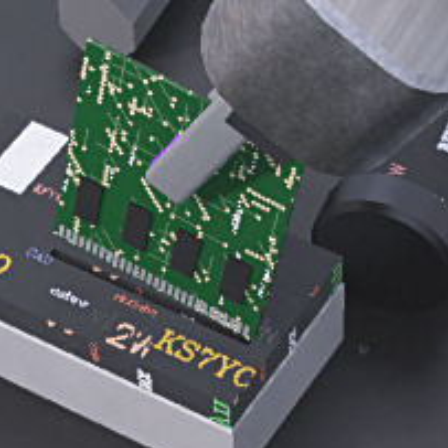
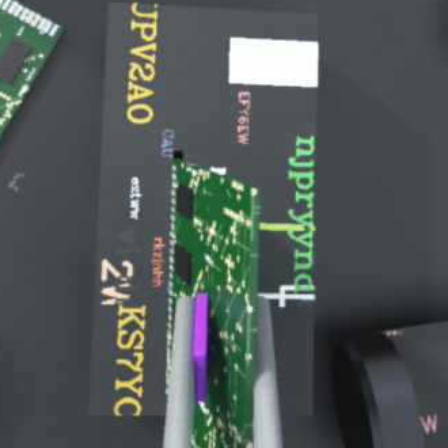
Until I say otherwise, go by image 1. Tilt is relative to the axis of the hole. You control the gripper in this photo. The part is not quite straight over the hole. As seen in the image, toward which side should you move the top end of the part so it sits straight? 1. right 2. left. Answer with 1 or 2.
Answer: 2
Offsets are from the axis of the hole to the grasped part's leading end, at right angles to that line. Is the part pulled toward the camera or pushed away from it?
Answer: pulled
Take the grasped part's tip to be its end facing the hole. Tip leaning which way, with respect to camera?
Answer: Toward the camera.
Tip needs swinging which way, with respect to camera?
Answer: Away from the camera.
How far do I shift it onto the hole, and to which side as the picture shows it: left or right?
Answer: 1.3 mm to the left
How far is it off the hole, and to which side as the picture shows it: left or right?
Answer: 1.3 mm to the right
